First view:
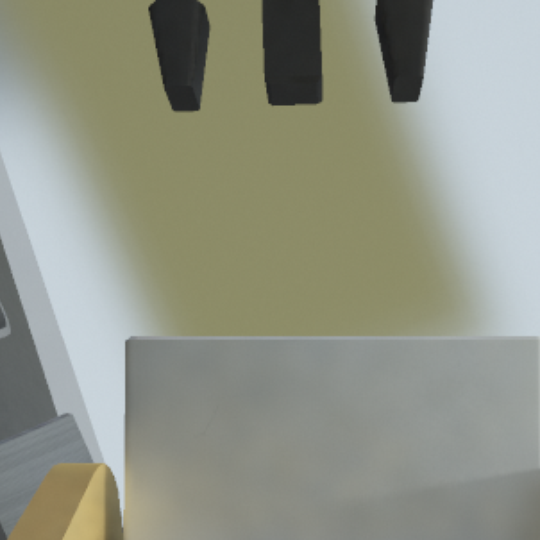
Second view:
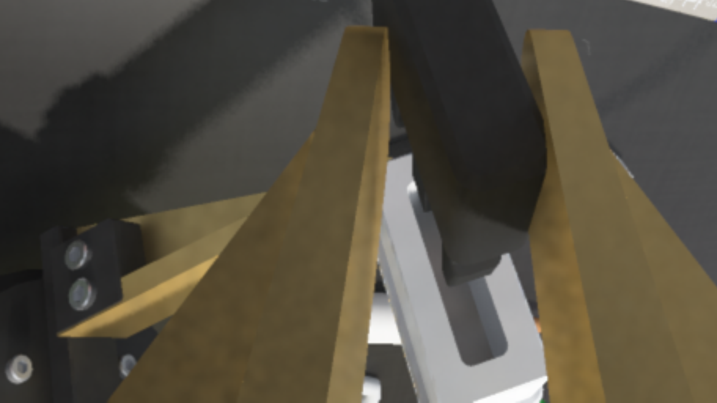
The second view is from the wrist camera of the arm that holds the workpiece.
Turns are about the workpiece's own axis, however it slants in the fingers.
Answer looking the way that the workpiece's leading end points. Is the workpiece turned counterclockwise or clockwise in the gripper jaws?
counterclockwise

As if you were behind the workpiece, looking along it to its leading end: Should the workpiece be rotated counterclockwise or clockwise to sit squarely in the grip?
clockwise

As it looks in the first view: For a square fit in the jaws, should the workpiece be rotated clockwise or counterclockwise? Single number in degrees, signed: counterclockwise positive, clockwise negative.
19

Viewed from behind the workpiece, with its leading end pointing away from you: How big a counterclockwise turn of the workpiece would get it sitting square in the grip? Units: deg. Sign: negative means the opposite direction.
-19
